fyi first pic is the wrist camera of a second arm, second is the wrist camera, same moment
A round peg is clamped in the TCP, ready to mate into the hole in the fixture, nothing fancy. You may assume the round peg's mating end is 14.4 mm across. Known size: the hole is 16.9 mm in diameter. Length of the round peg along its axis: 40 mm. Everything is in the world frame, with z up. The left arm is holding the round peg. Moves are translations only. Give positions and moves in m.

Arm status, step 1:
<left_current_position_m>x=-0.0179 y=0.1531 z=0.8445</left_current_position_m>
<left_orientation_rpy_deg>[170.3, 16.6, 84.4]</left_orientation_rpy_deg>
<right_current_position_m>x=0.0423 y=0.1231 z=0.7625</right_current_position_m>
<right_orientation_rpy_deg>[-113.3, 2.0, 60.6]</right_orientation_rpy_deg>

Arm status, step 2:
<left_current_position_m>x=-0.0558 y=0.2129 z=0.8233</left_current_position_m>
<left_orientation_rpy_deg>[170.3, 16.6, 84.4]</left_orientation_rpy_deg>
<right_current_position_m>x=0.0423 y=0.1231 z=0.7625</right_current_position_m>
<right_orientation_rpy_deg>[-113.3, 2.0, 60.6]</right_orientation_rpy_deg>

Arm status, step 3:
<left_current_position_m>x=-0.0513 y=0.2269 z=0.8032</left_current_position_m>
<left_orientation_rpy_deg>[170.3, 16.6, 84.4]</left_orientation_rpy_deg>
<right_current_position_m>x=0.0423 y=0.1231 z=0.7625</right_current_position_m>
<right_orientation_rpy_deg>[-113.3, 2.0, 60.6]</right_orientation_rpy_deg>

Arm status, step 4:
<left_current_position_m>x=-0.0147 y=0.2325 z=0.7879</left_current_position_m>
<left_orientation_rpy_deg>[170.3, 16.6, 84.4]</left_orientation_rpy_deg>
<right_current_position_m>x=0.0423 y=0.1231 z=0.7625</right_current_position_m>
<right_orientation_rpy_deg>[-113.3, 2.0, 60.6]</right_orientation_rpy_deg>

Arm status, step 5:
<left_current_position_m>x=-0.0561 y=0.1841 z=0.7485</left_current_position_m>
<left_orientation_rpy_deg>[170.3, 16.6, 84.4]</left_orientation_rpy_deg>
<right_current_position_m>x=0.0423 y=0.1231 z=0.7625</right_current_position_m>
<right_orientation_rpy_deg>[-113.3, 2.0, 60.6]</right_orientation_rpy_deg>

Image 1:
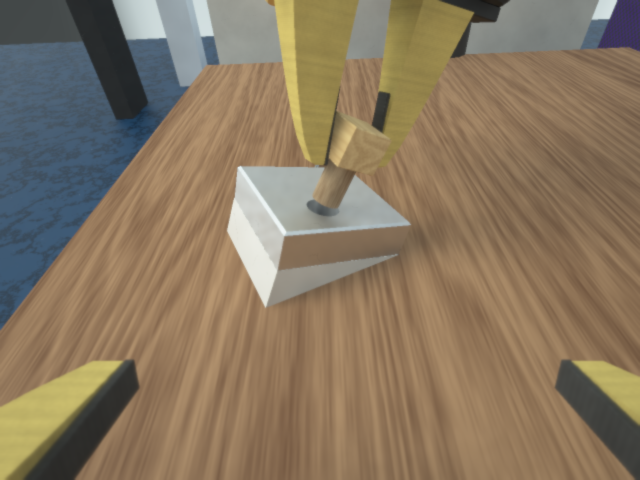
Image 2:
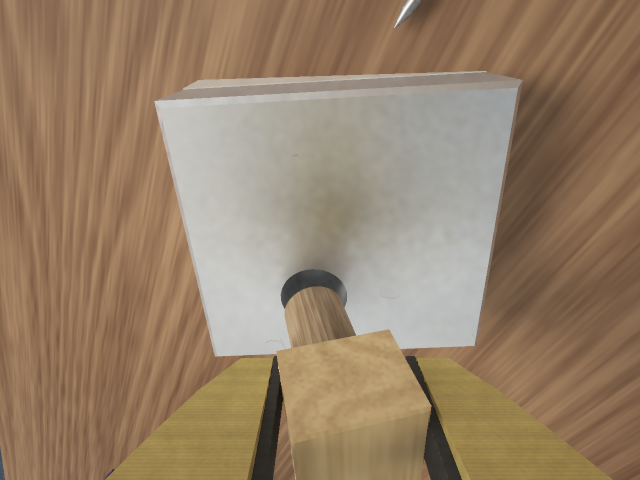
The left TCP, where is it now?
x=-0.0561 y=0.1841 z=0.7485
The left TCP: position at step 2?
x=-0.0558 y=0.2129 z=0.8233
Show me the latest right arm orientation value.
[-113.3, 2.0, 60.6]
